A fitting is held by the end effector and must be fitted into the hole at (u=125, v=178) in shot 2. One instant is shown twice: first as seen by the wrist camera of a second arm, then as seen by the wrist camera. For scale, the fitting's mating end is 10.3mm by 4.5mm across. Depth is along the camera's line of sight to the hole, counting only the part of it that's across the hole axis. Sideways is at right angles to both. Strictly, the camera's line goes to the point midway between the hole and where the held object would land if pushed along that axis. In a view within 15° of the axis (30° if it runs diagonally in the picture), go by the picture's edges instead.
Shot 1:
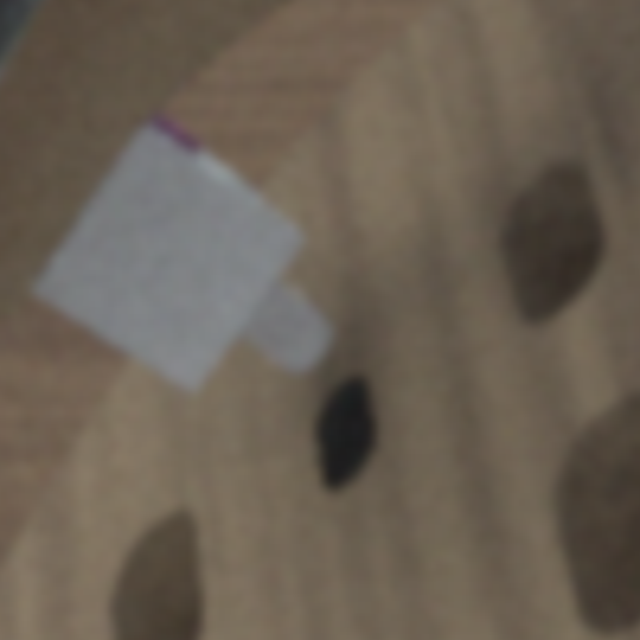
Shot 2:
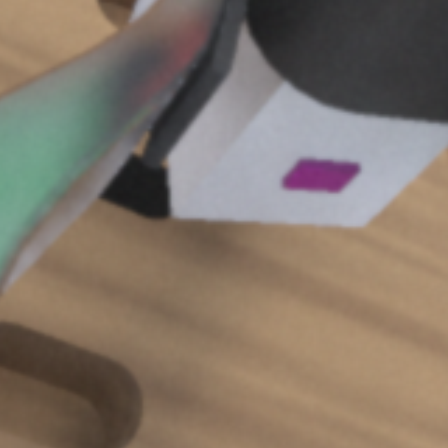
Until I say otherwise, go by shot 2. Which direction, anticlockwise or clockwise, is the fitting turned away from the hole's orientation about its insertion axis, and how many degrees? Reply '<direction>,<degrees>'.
anticlockwise,20
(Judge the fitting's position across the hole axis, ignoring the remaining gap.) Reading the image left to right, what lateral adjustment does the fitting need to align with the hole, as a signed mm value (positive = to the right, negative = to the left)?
-8 mm
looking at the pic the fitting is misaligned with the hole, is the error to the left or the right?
to the right
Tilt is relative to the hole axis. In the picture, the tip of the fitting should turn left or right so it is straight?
left
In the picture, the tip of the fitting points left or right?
right
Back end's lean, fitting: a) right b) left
b
